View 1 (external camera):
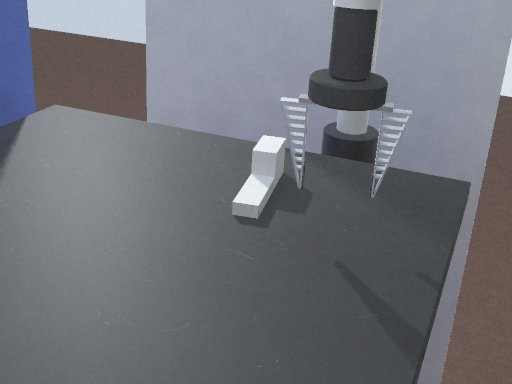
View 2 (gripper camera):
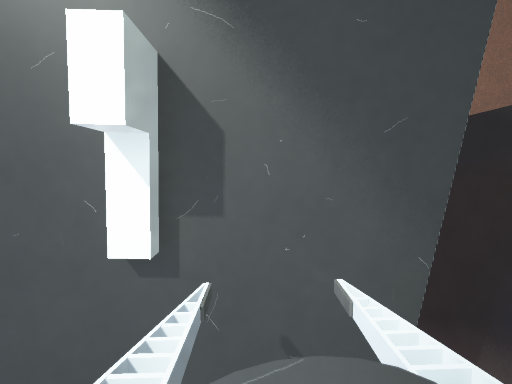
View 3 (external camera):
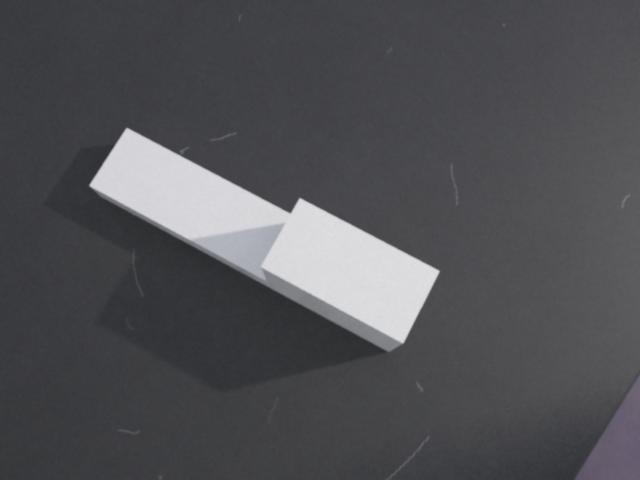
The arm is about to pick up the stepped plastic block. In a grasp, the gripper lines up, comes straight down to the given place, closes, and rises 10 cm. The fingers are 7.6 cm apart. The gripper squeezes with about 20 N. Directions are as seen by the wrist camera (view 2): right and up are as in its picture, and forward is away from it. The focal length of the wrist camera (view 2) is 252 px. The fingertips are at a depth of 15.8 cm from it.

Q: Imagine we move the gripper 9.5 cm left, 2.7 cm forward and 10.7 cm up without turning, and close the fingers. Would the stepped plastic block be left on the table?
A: No.

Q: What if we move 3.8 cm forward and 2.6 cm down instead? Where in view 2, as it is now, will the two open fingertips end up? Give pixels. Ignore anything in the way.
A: (220, 303) and (318, 300)

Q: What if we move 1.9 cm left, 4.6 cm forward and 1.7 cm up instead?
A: (198, 245) and (292, 243)

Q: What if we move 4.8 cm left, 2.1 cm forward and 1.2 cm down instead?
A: (150, 294) and (257, 291)

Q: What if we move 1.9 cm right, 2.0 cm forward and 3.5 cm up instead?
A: (243, 229) and (351, 226)

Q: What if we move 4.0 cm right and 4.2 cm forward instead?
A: (271, 268) and (367, 265)
